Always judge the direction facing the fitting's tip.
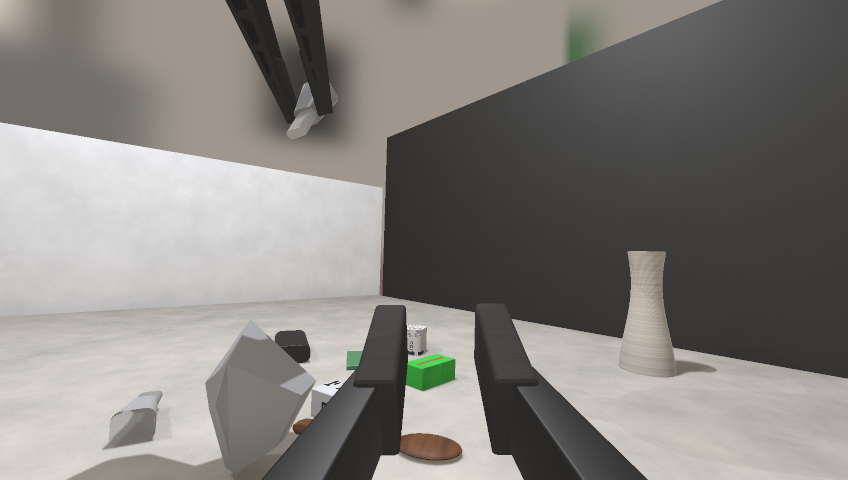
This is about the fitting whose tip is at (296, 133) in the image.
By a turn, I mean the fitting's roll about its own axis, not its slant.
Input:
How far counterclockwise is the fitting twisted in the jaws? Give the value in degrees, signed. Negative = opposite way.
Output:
5
